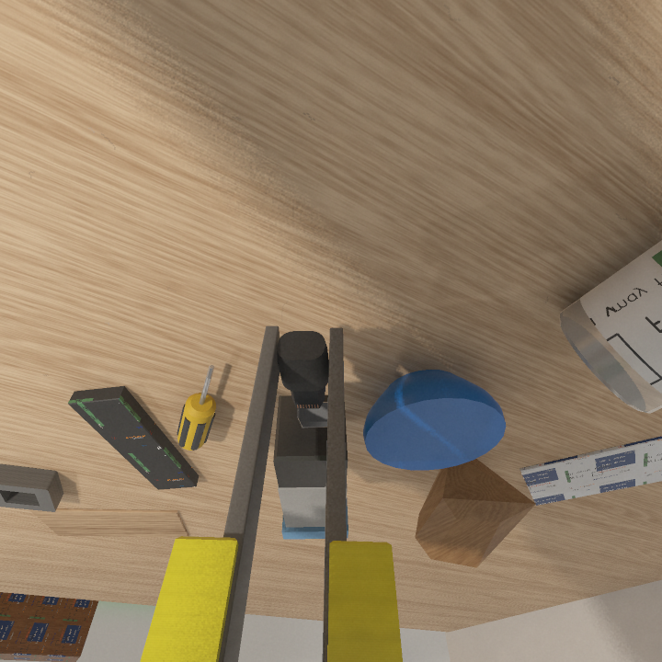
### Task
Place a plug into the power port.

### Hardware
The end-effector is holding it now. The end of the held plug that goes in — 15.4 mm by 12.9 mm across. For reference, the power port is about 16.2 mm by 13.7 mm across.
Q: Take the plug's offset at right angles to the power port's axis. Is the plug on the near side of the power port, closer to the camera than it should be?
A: No
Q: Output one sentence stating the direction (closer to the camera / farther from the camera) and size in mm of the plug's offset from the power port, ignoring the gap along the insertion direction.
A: The plug is 5.5 mm farther from the camera.
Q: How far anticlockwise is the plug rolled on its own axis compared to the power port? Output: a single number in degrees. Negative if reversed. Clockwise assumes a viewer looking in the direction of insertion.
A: -2.0
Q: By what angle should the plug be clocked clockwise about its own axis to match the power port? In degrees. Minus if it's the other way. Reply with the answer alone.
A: -2.0
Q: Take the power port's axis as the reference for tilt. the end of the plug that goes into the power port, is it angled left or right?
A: right
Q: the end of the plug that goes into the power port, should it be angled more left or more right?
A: left
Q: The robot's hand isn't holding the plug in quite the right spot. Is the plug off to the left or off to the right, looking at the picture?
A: It's off to the left.
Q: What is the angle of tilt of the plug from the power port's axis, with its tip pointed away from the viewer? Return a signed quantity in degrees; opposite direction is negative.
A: 4.3
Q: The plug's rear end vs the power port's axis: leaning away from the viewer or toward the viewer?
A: toward
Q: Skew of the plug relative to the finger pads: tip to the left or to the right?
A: right
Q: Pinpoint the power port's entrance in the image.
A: (315, 414)
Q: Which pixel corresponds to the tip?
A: (308, 396)
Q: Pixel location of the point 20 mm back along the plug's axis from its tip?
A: (305, 372)
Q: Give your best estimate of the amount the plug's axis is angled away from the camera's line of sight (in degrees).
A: 31.7
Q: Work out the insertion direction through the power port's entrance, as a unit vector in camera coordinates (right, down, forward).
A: [0.01, 0.71, 0.70]
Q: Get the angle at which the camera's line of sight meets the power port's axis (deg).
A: 33.3
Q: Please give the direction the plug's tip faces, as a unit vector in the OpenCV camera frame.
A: [0.05, 0.65, 0.75]
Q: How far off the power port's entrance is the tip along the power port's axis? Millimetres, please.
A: 6.9 mm
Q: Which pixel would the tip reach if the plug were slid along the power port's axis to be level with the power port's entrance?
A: (309, 405)
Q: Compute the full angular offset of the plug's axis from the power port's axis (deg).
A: 5.0
